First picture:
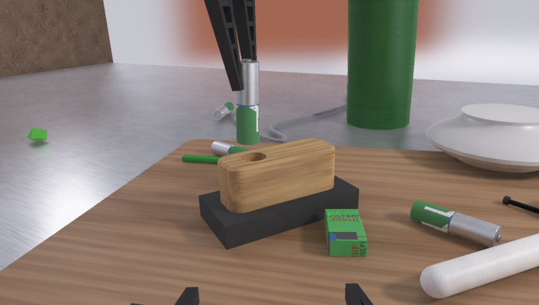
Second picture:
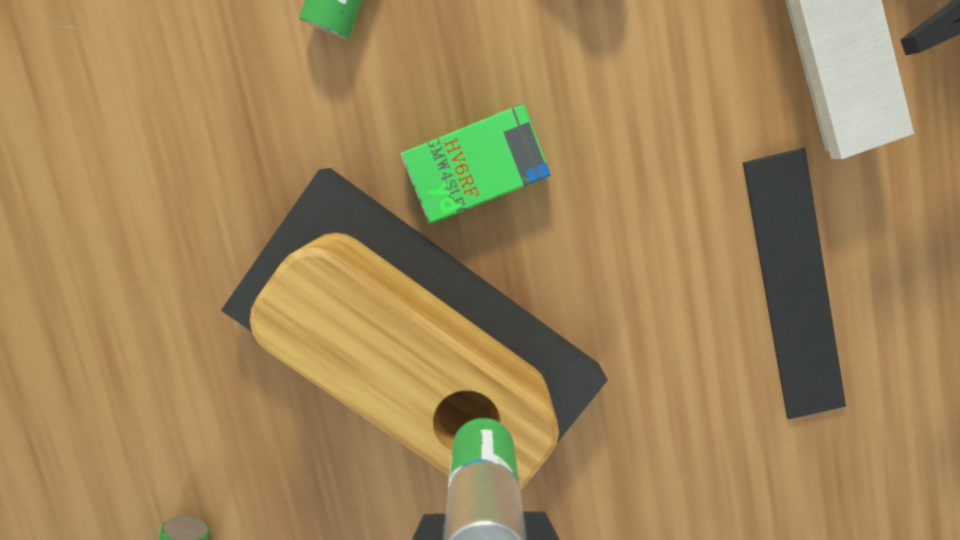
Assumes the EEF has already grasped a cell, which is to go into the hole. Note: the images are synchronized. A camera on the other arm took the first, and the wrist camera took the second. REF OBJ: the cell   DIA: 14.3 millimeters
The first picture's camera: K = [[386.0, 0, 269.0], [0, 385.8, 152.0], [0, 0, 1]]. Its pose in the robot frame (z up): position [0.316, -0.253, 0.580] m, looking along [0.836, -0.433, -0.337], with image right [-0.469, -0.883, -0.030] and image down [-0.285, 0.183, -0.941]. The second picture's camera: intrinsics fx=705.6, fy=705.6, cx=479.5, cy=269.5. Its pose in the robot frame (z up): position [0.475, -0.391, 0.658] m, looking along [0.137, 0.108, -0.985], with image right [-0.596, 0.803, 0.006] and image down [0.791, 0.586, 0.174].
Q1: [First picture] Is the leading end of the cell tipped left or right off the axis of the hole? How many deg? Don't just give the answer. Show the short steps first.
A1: Leading end at [247, 141]
50 mm back along its center line: [247, 61]
If it were straight, that would be at [243, 61]
The difference has a component of 3.5 px right
At about 1.7 px/mm, that's 3.5 / 1.7 = 2.1 mm
Its tail end leans asin(2.1 / 50) = 2° that way, so its leading end points left
So: Left, 2°
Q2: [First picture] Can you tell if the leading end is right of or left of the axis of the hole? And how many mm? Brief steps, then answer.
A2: Leading end at [247, 141], hole at [253, 156]
Gap along the axis ≈ 11.4 mm
Pushed straight in, it lands at [248, 158]
Its miss has a component of 4.9 px left
Scale that way ≈ 1.54 px/mm
Offset = 4.9 / 1.54 = 3.2 mm
So: Left, 3.2 mm
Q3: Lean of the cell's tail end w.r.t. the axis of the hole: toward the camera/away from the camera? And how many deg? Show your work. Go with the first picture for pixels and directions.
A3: If it were straight, the cell would be seen about 72° from end-on
It's seen about 71° from end-on
Its tail end leans 72 - 71 = 1° toward the camera, so its leading end points away from the camera
So: Toward, 1°
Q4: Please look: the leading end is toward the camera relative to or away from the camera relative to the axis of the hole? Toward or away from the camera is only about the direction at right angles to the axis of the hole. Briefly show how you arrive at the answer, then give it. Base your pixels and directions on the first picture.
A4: The first picture: leading end at [247, 141], hole at [253, 156]
The second picture: leading end at [483, 447], hole at [466, 422]
Let g be the gap along the axis, d the offset away from the first picture's camera, and s the offset to the right in the first picture
s ≈ -3.2 mm
In the first picture it looks 9.7 mm out along the axis: 0.94 g + 0.35 d = 9.7
In the second picture it looks 4.1 mm across the axis (right is positive): -0.86 d - 0.51 s = 4.1
Solving: g = 11.4 mm, d = -2.9 mm
So: Toward
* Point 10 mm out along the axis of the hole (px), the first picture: [252, 142]
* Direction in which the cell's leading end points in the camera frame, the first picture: [-0.01, 0.94, 0.35]
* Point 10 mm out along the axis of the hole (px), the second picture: [466, 439]
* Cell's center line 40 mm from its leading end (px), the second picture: [484, 533]
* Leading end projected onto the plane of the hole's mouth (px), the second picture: [482, 428]
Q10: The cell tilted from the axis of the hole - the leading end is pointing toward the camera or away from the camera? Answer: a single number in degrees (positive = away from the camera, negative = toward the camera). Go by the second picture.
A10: +3
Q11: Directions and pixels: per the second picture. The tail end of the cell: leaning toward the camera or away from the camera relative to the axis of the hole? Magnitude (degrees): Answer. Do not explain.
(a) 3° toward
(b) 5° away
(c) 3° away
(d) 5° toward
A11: a
